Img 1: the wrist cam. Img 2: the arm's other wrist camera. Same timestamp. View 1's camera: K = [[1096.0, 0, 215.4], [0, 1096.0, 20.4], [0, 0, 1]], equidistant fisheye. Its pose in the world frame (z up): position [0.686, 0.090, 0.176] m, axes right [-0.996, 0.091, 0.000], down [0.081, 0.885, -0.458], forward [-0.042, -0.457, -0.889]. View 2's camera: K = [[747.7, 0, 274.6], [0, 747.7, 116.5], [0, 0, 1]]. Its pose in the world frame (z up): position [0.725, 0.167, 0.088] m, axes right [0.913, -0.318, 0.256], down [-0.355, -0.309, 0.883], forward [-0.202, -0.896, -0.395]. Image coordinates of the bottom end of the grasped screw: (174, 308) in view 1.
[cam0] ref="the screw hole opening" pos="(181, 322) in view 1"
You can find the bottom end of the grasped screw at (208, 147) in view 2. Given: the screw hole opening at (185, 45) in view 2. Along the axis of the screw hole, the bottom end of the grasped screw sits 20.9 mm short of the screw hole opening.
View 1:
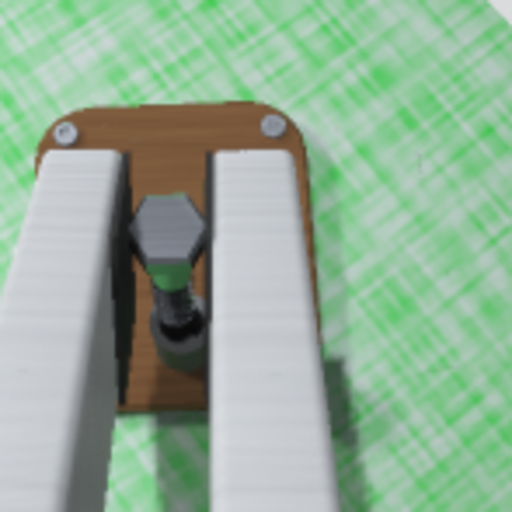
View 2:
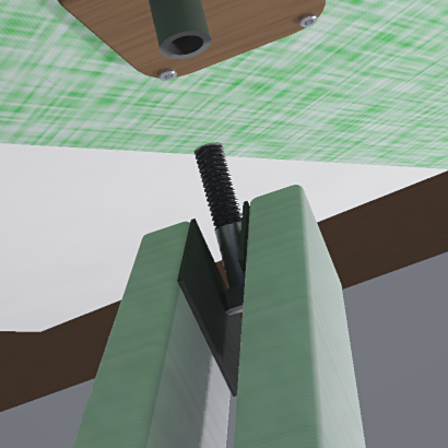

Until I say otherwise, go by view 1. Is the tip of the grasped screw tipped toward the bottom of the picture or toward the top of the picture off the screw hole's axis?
Down
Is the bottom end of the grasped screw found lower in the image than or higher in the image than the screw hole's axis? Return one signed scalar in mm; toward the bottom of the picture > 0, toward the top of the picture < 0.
+2.5
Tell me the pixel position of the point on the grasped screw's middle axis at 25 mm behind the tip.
(167, 231)
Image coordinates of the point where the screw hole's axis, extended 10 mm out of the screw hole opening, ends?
(178, 307)
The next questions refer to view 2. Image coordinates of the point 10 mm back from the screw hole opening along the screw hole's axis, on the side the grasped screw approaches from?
(198, 94)
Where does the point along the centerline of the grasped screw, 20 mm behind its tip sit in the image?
(240, 268)
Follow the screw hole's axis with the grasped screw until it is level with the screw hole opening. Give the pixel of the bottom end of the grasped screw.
(181, 38)
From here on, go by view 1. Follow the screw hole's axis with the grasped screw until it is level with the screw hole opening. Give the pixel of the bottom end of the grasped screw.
(180, 339)
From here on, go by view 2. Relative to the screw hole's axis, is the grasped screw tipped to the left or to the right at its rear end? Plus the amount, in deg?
Right, 1°
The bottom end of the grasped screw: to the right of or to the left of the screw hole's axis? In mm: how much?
Left, 0.5 mm
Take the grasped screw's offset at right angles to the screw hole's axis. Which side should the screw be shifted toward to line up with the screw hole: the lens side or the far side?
the far side
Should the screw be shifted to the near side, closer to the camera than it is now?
No
